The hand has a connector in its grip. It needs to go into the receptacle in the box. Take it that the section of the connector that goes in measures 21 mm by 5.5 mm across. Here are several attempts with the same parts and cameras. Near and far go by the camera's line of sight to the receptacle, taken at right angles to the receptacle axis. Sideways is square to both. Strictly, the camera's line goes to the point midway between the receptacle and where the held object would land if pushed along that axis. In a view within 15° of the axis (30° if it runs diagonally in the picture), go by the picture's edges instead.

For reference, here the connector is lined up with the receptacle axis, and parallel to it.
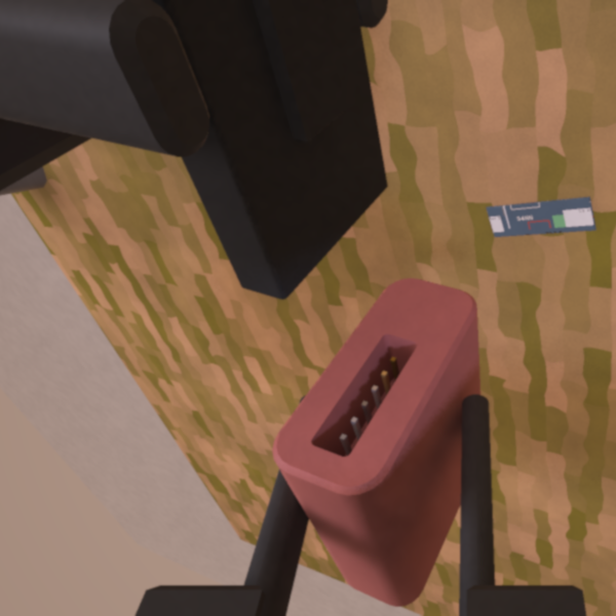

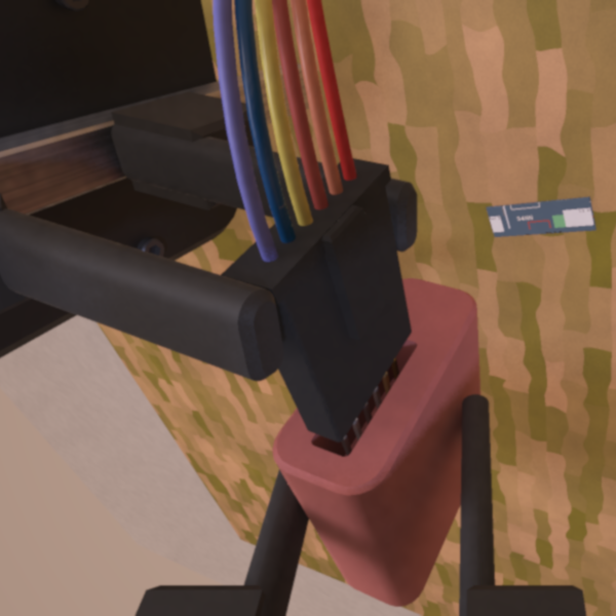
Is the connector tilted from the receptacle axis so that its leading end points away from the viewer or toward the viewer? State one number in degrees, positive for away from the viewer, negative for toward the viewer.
0

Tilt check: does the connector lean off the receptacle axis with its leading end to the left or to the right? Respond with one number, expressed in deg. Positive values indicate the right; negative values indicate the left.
0

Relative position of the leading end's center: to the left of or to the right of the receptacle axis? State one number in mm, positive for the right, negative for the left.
-0.1

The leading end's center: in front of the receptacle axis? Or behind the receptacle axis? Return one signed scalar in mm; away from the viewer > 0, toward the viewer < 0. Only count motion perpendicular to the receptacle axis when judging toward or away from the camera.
0.1
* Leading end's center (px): [363, 377]

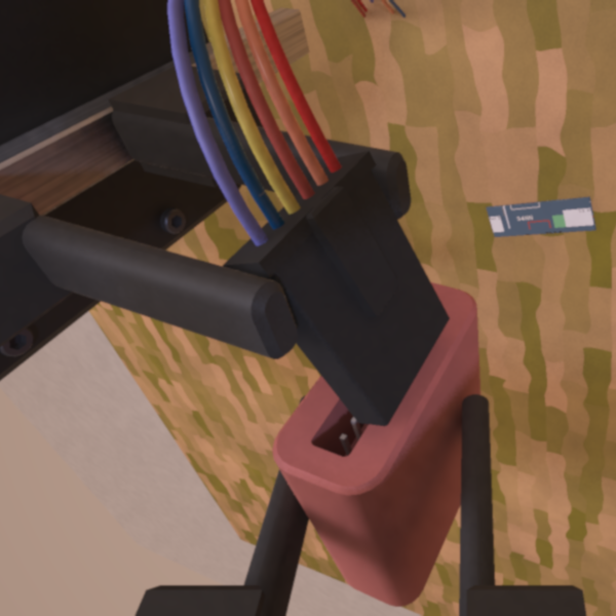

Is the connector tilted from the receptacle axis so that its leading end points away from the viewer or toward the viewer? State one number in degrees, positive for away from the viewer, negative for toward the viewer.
-12

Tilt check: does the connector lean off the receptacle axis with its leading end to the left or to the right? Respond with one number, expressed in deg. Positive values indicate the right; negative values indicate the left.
16

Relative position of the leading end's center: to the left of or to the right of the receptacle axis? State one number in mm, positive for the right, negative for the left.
6.3

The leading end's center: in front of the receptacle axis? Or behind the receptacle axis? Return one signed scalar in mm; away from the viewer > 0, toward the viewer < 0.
0.3
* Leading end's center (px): [407, 367]

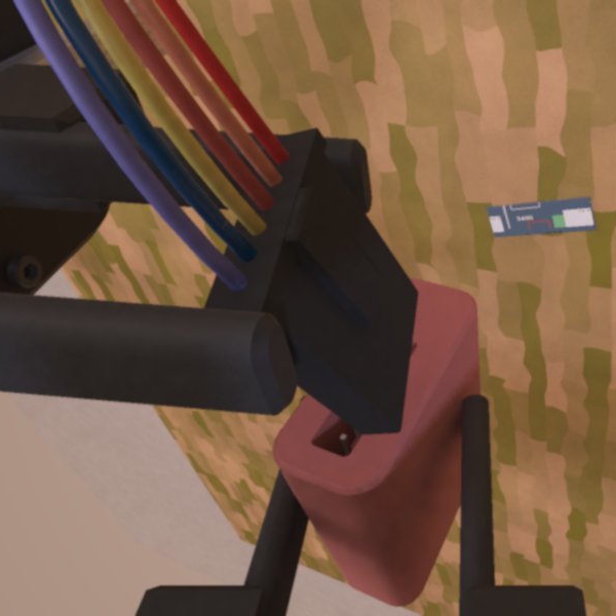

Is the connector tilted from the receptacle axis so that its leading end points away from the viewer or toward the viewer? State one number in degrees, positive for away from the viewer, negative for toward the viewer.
6

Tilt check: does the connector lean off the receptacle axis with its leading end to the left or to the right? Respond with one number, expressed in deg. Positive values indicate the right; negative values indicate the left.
18

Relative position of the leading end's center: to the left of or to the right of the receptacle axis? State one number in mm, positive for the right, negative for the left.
4.3

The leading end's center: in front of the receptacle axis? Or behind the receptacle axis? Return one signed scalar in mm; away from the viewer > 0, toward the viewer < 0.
-3.2
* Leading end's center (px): [392, 358]

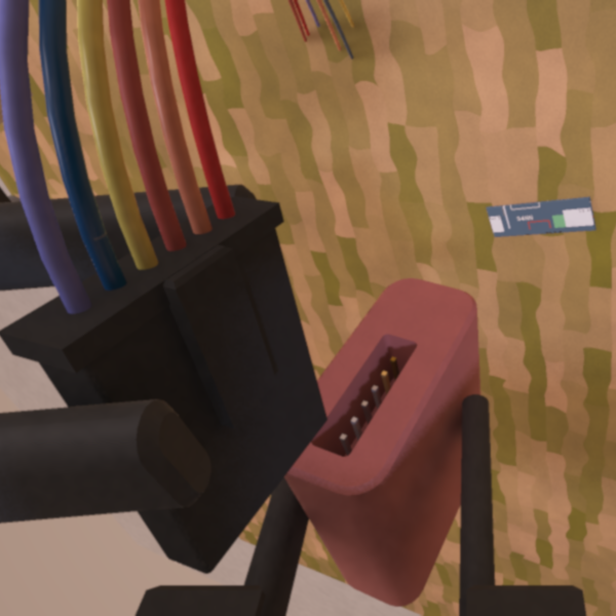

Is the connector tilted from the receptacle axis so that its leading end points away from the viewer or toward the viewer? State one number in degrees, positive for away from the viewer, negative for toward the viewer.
-9

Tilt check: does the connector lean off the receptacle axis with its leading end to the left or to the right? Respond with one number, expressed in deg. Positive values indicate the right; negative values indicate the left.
-5

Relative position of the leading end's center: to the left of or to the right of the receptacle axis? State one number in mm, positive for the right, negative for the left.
-16.5

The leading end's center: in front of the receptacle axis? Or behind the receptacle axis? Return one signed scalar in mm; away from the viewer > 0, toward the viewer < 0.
-12.6
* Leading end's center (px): [257, 481]
